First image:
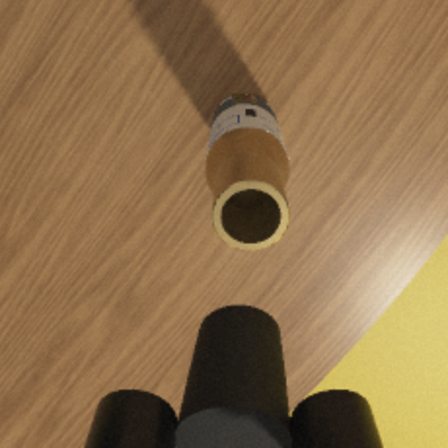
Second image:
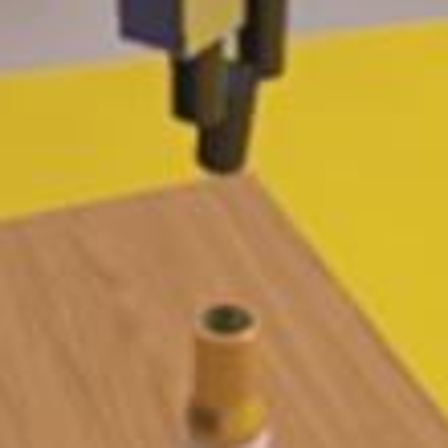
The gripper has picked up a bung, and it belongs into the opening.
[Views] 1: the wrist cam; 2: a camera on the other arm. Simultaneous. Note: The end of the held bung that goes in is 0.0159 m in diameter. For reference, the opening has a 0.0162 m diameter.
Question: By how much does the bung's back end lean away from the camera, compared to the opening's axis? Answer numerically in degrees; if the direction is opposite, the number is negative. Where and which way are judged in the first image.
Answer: 7

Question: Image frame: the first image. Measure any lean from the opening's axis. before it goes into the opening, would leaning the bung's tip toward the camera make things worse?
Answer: yes

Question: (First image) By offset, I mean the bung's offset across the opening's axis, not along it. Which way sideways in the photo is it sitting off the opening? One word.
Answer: left

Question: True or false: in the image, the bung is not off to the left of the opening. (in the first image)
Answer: False
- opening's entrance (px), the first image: [250, 216]
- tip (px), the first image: [239, 335]
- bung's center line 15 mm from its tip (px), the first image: [236, 392]
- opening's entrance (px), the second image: [226, 319]
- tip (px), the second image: [220, 160]
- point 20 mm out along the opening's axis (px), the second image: [226, 267]
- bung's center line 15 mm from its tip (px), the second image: [225, 112]
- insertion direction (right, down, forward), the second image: [0.03, 0.73, 0.68]
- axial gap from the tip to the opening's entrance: 57.7 mm
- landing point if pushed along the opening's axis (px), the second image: [219, 325]
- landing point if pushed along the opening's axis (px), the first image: [237, 216]
